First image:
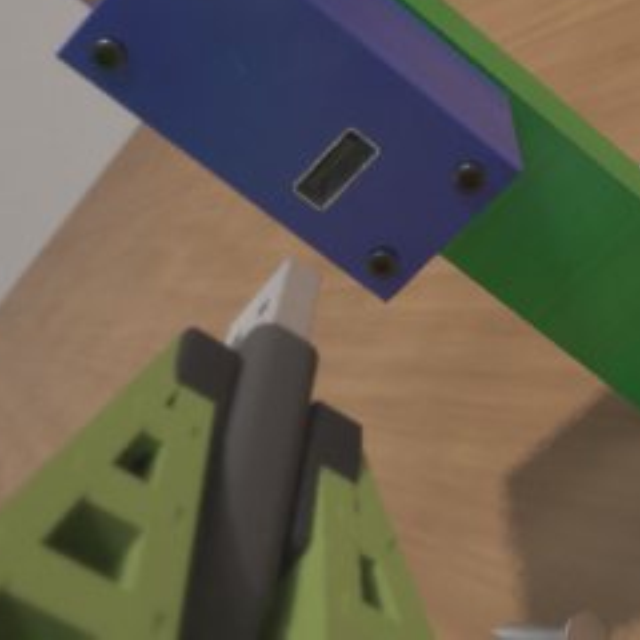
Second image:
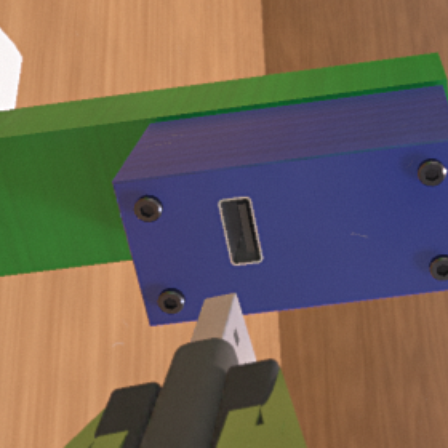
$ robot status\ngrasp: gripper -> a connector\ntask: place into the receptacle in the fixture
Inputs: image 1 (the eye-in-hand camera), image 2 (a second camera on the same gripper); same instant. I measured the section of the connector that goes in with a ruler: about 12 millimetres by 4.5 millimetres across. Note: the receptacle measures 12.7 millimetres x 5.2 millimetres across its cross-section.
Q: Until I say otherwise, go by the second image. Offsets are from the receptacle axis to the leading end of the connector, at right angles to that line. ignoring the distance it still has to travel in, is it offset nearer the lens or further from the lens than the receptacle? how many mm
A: nearer the lens, 3.2 mm

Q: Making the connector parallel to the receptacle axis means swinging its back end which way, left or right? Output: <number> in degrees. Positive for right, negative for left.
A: 0.9

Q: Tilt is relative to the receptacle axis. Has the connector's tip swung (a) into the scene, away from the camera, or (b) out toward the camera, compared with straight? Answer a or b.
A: a

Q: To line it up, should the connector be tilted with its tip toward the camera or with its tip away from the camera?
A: Tilt it 2.9° with its tip toward the camera.

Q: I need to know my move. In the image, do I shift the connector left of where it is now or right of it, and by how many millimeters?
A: Left of it, 2.5 mm

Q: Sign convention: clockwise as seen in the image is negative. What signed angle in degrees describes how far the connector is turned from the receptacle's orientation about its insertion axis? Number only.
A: 5.0

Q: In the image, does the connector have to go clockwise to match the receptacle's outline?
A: Yes.
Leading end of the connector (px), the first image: (276, 301)
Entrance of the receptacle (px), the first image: (335, 169)
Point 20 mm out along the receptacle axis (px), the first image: (322, 247)
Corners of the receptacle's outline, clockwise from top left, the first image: (350, 128), (378, 150), (321, 209), (293, 188)
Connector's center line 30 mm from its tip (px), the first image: (212, 534)
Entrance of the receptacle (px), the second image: (240, 231)
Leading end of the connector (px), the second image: (231, 332)
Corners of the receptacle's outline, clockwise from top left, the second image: (219, 201), (248, 197), (261, 260), (233, 264)
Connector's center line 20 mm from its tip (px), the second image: (204, 435)
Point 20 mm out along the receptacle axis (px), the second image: (223, 297)
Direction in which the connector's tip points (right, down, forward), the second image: [0.00, -0.27, 0.96]
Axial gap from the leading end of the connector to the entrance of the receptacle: 32.0 mm
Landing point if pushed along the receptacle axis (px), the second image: (258, 219)
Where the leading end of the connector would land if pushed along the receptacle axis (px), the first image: (308, 164)

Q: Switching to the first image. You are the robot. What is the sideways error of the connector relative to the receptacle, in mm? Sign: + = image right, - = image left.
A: -4.0 mm
